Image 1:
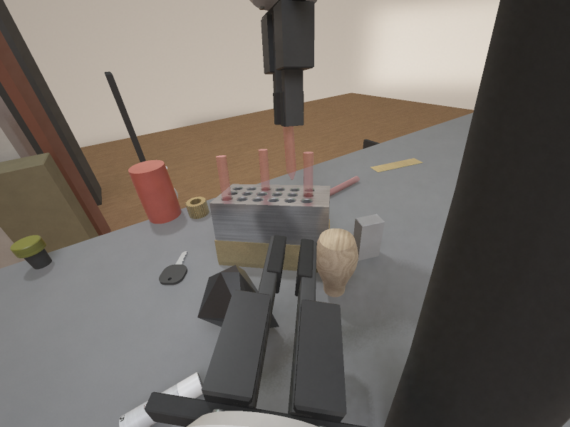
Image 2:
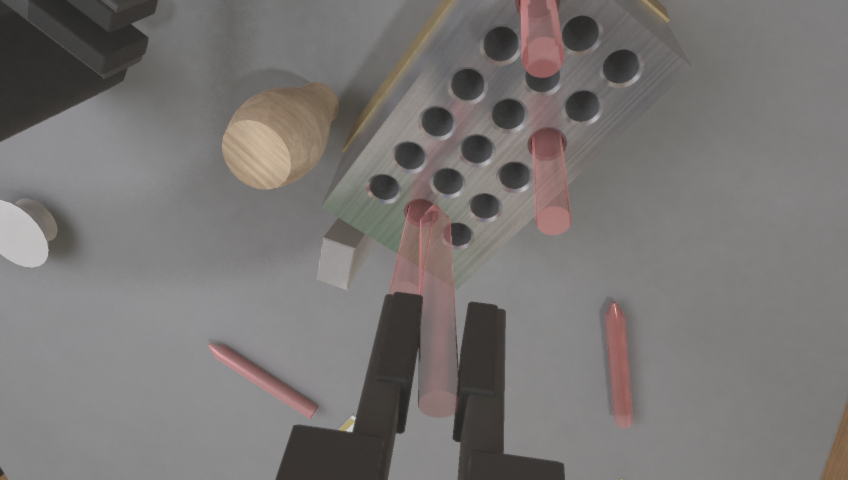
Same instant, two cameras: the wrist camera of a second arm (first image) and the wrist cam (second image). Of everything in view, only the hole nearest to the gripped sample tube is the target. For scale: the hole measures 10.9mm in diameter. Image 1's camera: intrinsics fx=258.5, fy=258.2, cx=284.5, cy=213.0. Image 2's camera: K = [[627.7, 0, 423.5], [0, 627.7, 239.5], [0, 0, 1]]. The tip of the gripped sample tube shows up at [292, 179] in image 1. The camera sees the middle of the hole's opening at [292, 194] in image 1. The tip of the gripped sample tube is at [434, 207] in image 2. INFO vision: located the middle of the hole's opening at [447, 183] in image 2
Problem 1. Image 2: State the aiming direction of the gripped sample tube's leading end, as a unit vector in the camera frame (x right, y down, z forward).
[0.00, -0.61, 0.79]
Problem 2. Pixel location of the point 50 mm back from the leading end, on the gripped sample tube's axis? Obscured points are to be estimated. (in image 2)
[437, 313]
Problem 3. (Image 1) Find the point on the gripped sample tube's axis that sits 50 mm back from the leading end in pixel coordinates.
[288, 128]
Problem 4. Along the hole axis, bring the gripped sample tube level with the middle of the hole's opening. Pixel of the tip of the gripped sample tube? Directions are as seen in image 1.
[292, 195]
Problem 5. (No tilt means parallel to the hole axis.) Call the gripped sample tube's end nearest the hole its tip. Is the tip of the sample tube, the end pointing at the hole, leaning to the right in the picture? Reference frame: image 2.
No
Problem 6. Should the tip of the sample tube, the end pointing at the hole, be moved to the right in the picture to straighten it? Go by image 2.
Yes
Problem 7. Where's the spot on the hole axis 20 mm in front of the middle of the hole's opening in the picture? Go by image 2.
[442, 215]
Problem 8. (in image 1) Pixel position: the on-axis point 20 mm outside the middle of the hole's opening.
[292, 176]
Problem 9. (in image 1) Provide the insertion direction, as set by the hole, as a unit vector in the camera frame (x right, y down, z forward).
[0.04, 0.91, 0.40]
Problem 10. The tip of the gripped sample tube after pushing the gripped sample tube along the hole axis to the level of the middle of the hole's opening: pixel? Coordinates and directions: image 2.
[439, 179]
